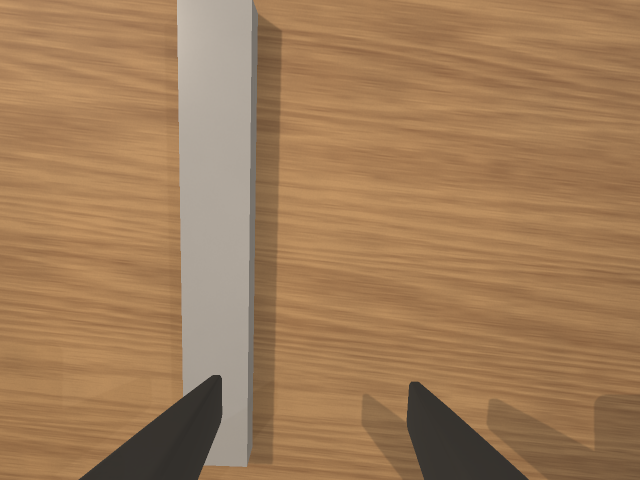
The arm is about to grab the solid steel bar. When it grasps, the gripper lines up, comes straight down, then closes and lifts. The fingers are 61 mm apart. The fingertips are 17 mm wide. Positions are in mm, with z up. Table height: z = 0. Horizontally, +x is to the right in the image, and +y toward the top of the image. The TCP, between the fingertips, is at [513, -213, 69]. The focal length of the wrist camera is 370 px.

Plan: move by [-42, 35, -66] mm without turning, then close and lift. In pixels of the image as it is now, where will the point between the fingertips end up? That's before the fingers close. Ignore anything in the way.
[231, 257]

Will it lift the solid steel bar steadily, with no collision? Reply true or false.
true

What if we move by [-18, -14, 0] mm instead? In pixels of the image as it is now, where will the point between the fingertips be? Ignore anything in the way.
[260, 437]

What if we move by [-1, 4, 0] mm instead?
[312, 388]
